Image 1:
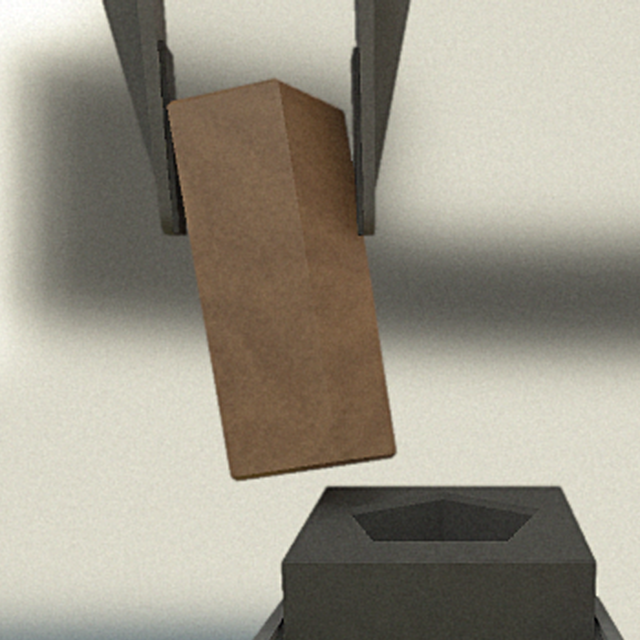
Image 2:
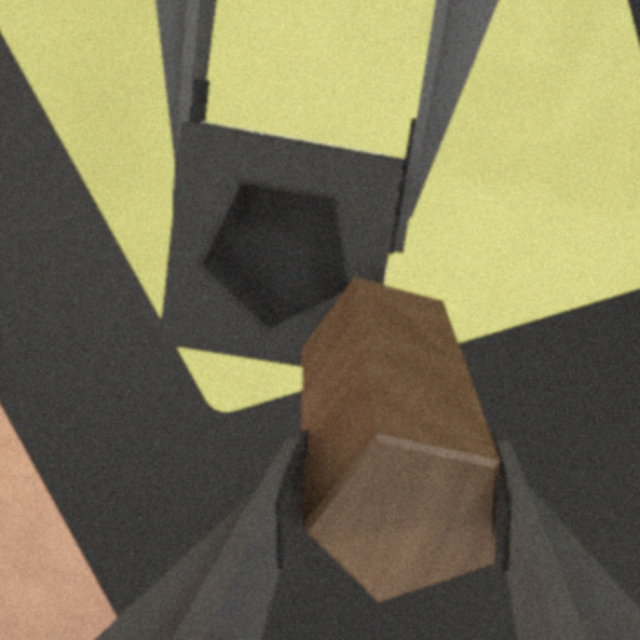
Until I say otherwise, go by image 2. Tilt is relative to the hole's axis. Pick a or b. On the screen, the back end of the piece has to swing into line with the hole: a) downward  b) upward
b

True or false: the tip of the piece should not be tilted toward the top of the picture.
True

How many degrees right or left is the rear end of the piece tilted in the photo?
6° right.

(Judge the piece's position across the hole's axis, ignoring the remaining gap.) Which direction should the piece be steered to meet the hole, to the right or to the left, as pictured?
It should be steered to the left.

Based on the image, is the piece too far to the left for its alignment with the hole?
No

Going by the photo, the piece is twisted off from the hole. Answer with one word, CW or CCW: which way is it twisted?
CW

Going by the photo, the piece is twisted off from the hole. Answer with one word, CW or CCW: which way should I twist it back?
CCW

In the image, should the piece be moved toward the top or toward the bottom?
Top
